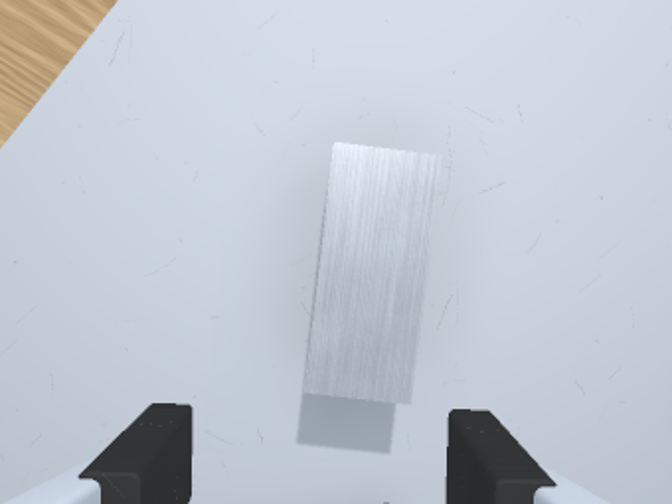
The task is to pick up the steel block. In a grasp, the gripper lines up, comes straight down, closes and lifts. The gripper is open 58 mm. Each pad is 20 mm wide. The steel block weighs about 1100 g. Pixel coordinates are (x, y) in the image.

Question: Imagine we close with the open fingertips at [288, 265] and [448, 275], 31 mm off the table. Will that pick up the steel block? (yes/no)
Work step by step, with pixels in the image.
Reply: Way in: clear.
The fingers overlap it by 15 mm from their tips.
Width at the pads: 37 mm
Once gripped, the pads press on it head-on.
Weight: about 1100 g
Center of mass: [367, 269], 0 mm horizontally from the middle of where it's gripped
The pads can hold that.
Answer: yes
